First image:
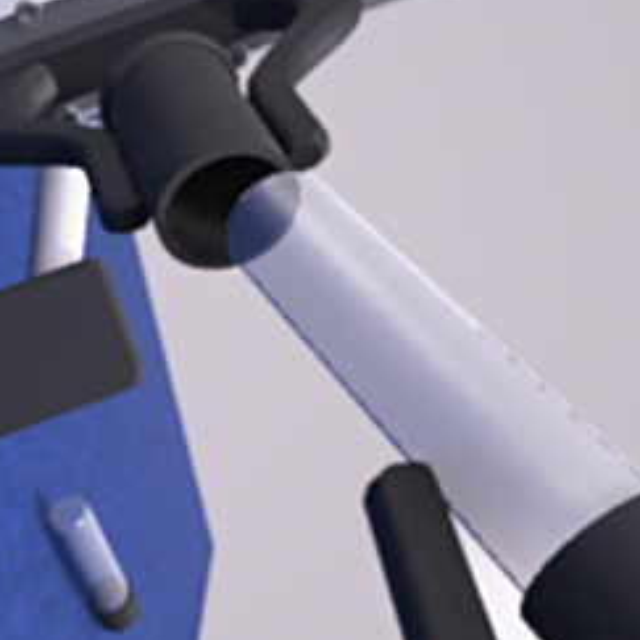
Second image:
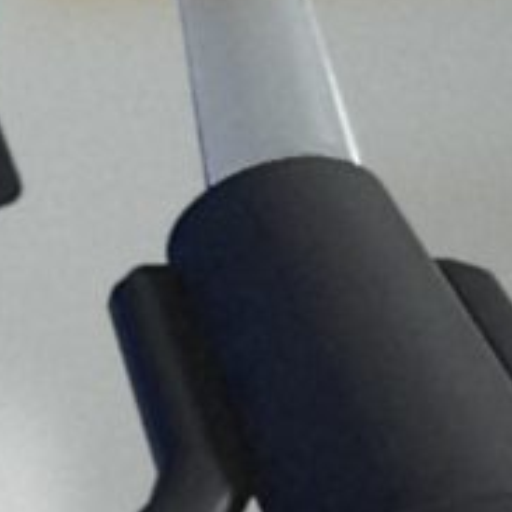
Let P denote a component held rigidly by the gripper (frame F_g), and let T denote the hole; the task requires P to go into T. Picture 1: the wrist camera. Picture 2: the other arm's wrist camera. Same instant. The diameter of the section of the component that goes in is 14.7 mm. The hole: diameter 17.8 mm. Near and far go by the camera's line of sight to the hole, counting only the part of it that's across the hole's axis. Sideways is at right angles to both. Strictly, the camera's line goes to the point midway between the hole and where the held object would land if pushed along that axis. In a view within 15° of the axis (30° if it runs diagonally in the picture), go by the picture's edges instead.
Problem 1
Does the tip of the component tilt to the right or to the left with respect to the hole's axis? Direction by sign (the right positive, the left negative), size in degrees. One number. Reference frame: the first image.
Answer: -10.0
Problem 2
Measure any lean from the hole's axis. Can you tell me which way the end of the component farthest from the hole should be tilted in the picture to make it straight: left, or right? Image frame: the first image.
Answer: Left
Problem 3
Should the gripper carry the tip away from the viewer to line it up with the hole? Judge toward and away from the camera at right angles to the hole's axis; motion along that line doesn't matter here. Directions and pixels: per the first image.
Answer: yes
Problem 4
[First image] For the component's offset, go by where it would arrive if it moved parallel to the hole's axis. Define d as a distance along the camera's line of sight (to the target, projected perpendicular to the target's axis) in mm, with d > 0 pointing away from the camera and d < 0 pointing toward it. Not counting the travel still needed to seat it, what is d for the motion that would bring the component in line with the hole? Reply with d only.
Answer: 1.4
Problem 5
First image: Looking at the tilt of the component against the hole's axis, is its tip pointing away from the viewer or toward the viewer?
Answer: toward
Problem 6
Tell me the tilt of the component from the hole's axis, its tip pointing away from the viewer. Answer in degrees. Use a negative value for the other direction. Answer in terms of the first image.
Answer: -5.8
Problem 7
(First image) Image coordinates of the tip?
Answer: (272, 217)
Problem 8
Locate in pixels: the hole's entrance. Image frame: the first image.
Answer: (228, 210)
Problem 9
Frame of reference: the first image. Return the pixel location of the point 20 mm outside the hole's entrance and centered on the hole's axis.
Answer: (278, 304)
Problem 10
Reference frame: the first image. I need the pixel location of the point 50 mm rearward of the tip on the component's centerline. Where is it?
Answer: (561, 514)
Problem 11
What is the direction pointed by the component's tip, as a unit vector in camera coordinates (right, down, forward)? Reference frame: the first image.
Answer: [-0.39, -0.57, 0.72]
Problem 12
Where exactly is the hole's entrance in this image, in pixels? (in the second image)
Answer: (276, 234)
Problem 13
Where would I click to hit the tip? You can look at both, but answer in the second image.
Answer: (284, 195)
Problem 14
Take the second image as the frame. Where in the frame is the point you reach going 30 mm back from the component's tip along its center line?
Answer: (242, 10)
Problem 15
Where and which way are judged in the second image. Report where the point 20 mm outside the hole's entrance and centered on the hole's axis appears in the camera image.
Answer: (207, 95)
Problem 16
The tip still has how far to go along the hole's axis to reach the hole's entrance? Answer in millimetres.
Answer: 7.2 mm
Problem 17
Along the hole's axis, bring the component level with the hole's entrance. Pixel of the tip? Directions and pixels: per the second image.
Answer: (313, 250)
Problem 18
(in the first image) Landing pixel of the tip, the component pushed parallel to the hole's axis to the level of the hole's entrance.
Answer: (254, 186)
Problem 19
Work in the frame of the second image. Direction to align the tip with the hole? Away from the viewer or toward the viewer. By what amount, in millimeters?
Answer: toward, 4.2 mm
